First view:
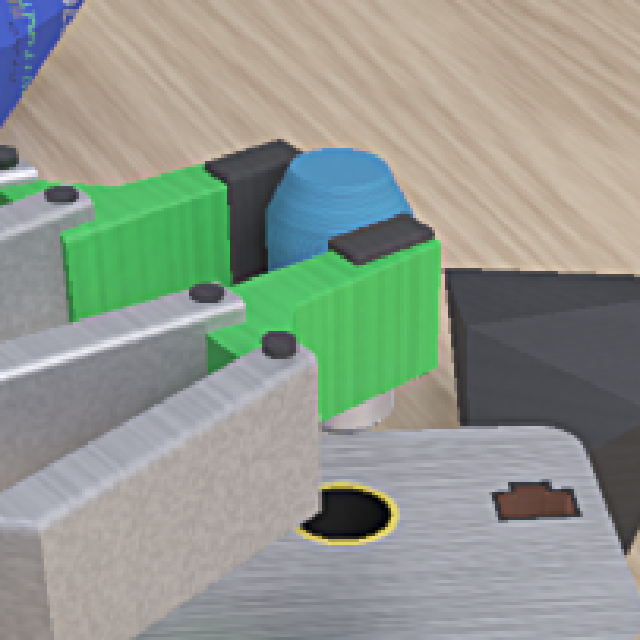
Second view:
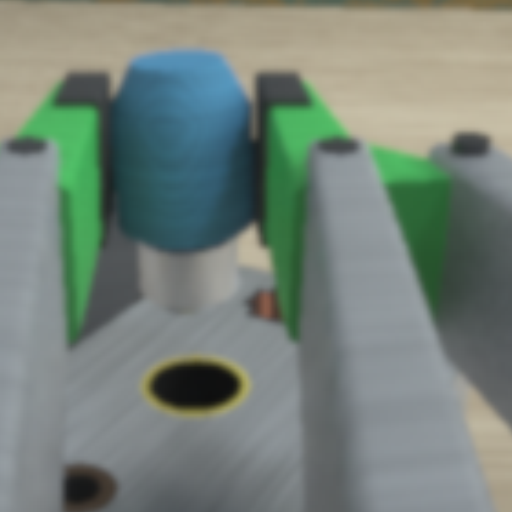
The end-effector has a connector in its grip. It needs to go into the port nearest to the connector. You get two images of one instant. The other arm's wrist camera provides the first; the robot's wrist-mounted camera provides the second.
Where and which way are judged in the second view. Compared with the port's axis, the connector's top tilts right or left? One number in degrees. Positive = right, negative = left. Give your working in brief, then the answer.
Tip at (190, 297)
30 mm back along its center line: (180, 120)
If it were straight, that would be at (187, 121)
The difference has a component of 6.8 px left
At about 6.75 px/mm, that's 6.8 / 6.75 = 1.0 mm
Its top leans asin(1.0 / 30) = 2° that way, so its tip points right
Final answer: -2
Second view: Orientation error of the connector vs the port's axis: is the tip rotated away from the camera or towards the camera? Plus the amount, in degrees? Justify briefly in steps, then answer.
Tip at (190, 297)
30 mm back along its center line: (180, 120)
If it were straight, that would be at (187, 121)
The difference has a component of 1.1 px away from the camera
At about 2.05 px/mm, that's 1.1 / 2.05 = 0.5 mm
Its top leans asin(0.5 / 30) = 1° that way, so its tip points towards the camera
Final answer: 1 degree towards
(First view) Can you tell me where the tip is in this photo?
(343, 417)
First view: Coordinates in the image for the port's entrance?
(342, 513)
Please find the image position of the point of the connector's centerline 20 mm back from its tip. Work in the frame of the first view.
(341, 295)
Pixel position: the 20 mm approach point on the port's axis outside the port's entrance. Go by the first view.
(341, 402)
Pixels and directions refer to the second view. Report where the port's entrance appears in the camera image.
(195, 384)
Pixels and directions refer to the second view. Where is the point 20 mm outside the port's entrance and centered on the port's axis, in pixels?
(193, 283)
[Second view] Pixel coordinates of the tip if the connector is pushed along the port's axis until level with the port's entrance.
(192, 382)
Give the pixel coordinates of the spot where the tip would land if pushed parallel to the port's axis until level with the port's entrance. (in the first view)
(344, 511)
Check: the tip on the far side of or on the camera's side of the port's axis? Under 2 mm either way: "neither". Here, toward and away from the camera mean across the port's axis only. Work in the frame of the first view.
neither
